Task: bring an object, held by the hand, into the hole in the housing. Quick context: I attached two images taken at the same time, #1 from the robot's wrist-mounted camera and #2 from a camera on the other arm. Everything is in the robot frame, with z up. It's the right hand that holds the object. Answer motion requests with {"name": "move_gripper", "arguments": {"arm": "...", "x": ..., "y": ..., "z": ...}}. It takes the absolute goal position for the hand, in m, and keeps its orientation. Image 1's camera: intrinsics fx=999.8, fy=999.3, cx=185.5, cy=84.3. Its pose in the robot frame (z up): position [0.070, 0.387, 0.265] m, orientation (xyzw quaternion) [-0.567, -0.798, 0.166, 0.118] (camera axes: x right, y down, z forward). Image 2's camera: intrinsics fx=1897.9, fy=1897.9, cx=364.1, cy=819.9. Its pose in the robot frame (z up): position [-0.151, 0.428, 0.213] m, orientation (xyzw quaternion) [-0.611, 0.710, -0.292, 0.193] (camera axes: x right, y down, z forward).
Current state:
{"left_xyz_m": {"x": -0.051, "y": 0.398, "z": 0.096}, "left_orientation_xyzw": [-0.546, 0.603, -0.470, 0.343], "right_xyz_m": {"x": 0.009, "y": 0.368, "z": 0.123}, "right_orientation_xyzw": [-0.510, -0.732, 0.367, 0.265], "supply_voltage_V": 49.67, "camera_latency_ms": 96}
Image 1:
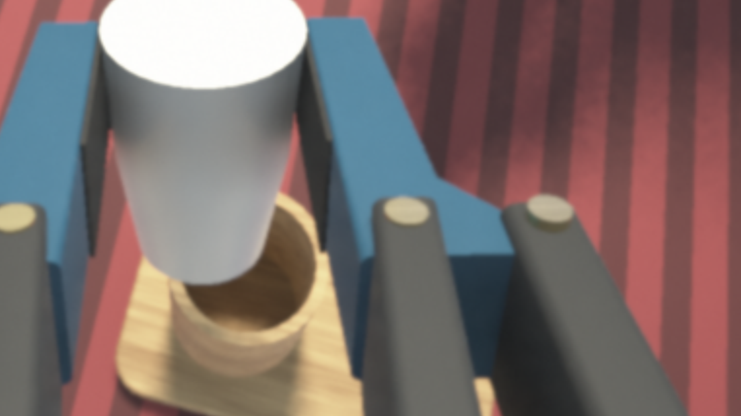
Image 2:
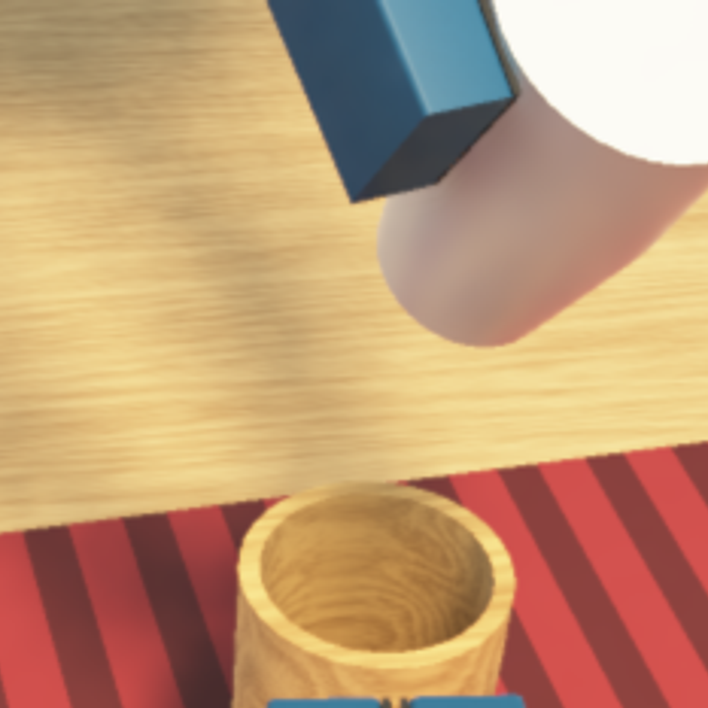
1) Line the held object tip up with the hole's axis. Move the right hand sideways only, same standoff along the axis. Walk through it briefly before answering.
Now at {"x": 0.009, "y": 0.368, "z": 0.123}
Move by {"x": -0.008, "y": 0.008, "z": 0.000}
x: 0.009 - 0.008 = 0.001
y: 0.368 + 0.008 = 0.376
z: 0.123 + 0.000 = 0.123
=> {"name": "move_gripper", "arguments": {"arm": "right", "x": 0.001, "y": 0.376, "z": 0.123}}
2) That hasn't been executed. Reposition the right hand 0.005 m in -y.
{"name": "move_gripper", "arguments": {"arm": "right", "x": 0.009, "y": 0.363, "z": 0.123}}
